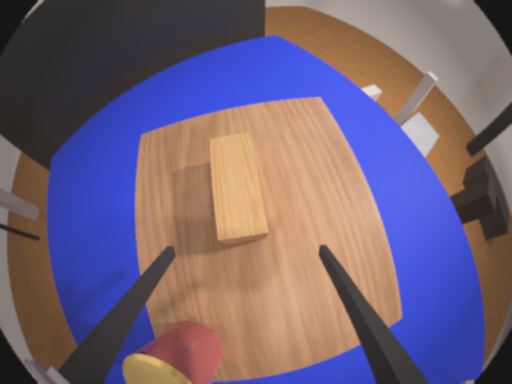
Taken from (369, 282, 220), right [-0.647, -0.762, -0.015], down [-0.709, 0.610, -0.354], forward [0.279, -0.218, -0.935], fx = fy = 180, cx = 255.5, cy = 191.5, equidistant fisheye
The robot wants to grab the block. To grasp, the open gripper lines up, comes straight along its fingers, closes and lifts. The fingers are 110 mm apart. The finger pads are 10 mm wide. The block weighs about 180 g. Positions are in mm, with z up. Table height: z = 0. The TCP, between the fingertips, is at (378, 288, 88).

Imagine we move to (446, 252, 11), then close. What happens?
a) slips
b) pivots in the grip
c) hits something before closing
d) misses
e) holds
e

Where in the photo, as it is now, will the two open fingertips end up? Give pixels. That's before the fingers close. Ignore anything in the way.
(195, 193) and (281, 191)
